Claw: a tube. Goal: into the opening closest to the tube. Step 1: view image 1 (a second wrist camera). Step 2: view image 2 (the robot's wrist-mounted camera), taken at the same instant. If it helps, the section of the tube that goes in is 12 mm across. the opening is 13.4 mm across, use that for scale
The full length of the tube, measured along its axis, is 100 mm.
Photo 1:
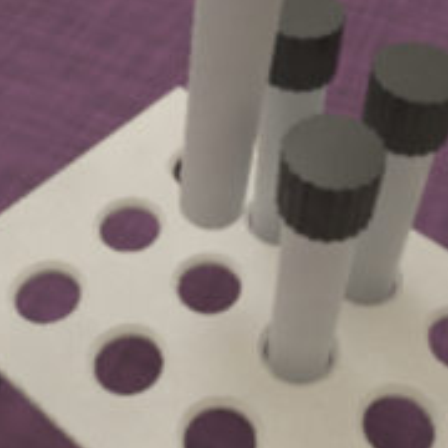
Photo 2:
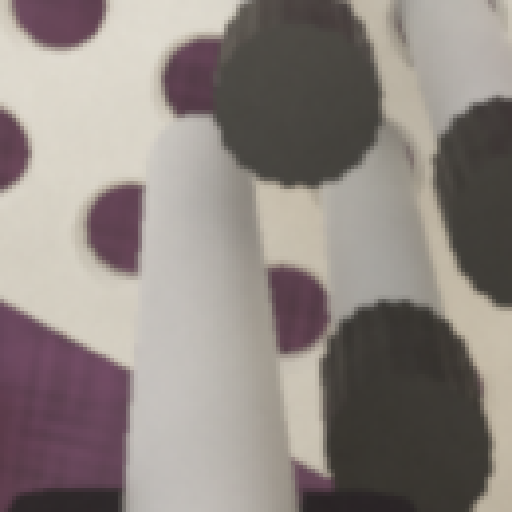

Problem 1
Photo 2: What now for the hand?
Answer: Swing the tube's tail end 4° left, pivoting on its tip. Shift the tube 1 mm away from the camera. Then push it straight in.
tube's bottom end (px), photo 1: (210, 207)
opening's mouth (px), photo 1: (209, 283)
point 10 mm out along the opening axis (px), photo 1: (209, 254)
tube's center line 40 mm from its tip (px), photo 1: (234, 32)
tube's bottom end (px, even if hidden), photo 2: (199, 163)
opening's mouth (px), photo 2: (210, 88)
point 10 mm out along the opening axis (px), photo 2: (205, 119)
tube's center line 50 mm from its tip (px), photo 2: (209, 455)
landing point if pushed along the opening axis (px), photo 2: (210, 84)
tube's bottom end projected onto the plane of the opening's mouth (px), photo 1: (210, 280)
